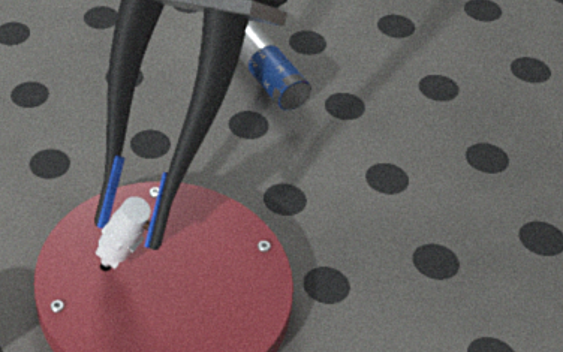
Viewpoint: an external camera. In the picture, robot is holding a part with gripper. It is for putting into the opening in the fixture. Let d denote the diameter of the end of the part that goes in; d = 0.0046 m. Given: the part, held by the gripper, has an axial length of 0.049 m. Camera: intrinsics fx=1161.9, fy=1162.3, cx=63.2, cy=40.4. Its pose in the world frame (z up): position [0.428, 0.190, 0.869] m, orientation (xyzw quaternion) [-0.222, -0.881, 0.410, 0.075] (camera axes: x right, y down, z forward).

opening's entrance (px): [105, 266]
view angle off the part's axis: 28°
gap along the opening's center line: 0.20 cm
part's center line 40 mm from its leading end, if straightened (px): [103, 197]
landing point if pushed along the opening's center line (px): [106, 264]

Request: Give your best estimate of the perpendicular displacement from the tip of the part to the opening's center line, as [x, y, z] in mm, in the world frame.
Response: [0.9, 1.0, 0.0]

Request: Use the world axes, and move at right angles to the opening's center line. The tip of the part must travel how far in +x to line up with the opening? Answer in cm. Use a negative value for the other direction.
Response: 0.09

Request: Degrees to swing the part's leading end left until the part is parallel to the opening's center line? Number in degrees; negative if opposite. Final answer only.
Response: -15

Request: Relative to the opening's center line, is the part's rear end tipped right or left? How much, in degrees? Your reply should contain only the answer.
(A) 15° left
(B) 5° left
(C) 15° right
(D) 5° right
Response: C

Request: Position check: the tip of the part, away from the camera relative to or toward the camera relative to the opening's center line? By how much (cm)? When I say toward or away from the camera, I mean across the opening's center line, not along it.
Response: away, 0.13 cm

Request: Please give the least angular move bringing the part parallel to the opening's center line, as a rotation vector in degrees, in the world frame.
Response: [20, 7, 0]

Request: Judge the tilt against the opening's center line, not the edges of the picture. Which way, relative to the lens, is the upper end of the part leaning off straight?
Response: Toward the lens

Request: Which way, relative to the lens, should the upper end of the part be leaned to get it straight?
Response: Away from the lens
